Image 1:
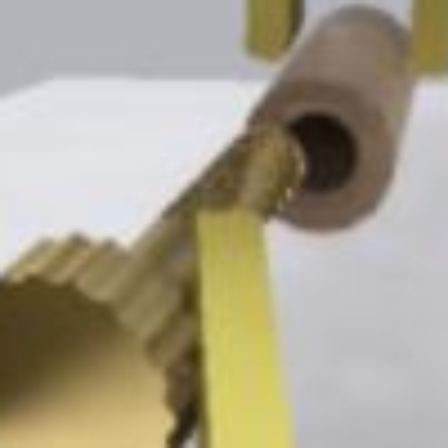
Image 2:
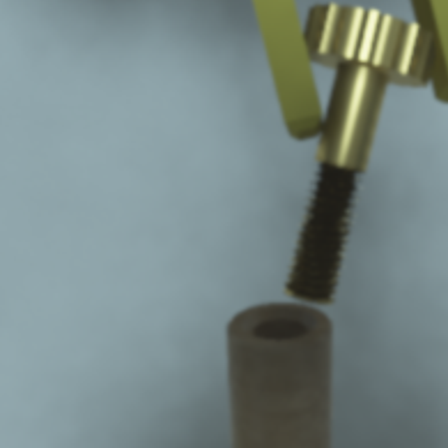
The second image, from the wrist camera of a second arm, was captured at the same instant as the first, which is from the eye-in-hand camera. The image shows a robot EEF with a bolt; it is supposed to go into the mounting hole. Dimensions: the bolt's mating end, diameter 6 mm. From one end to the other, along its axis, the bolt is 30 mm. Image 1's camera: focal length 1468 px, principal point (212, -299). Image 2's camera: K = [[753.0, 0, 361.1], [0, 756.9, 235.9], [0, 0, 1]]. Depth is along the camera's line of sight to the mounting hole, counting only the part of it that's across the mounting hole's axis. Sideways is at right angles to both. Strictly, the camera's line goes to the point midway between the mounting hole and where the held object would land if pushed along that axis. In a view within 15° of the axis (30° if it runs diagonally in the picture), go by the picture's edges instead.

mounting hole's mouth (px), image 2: (280, 322)
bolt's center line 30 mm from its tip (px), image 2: (373, 28)
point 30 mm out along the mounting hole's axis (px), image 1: (252, 286)
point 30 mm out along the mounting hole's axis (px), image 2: (276, 46)
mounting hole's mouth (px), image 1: (316, 156)
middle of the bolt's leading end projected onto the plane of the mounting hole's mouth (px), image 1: (275, 149)
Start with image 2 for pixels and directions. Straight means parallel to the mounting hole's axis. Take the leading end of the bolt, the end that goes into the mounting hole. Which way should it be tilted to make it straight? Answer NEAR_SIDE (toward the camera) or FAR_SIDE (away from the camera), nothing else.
FAR_SIDE
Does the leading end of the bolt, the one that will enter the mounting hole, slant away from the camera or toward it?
toward
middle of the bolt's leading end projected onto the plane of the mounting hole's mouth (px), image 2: (308, 323)
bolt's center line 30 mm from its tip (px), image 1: (62, 390)
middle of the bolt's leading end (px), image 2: (308, 297)
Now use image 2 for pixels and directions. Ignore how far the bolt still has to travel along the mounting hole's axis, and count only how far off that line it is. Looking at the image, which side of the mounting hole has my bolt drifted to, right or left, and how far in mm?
Right, 3 mm
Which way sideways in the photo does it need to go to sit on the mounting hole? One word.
left
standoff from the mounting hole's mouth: 3 mm
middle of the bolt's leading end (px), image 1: (269, 159)
